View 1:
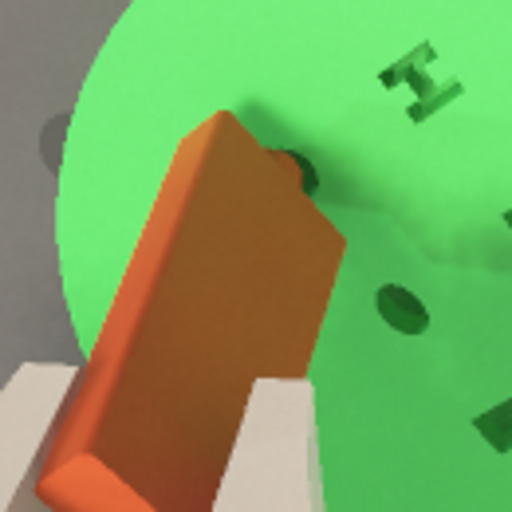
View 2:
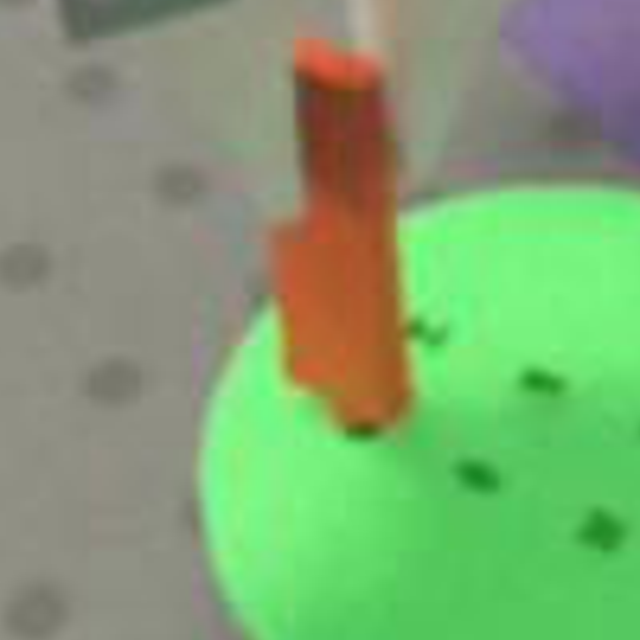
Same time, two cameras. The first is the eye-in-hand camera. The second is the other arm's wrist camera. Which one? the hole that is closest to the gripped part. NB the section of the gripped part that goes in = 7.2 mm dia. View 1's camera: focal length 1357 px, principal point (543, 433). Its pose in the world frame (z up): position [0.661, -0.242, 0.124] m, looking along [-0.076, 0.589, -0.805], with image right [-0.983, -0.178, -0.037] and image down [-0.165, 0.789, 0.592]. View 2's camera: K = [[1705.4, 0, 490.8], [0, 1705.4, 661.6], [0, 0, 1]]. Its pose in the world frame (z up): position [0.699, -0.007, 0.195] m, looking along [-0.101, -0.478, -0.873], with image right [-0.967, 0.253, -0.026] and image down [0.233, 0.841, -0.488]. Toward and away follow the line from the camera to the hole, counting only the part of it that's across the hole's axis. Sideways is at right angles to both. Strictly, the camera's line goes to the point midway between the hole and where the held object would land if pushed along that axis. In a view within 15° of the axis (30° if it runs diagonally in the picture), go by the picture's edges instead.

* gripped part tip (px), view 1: (271, 177)
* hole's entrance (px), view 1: (285, 179)
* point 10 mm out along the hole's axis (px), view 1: (267, 220)
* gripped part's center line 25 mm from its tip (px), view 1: (233, 281)
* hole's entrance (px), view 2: (360, 423)
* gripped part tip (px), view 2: (350, 411)
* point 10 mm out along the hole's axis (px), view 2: (354, 382)
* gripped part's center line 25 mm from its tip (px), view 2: (339, 294)
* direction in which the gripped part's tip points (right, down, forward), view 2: [-0.01, 0.54, 0.84]
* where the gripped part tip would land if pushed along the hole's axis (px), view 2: (351, 419)
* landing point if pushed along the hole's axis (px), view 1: (275, 169)
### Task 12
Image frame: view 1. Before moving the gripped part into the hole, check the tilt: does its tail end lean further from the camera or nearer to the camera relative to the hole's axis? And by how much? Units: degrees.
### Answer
3° nearer
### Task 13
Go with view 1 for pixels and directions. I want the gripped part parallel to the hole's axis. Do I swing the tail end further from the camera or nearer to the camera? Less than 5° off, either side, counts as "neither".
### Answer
neither
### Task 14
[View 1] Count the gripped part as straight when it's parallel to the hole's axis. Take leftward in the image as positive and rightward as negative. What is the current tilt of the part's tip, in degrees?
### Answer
2°
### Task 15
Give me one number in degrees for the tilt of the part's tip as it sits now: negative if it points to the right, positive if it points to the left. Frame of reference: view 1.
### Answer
+2°
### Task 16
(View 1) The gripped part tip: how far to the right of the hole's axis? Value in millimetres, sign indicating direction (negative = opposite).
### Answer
-1.5
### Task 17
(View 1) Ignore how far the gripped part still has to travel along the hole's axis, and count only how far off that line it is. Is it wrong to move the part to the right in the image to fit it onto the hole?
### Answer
No
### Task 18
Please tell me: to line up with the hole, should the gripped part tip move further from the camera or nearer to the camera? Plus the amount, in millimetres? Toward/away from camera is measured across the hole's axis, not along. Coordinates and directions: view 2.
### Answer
0.9 mm nearer
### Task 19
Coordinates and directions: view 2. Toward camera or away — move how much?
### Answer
0.9 mm toward the camera.
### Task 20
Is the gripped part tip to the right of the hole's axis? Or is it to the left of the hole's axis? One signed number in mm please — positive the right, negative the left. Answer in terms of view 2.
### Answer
-1.3
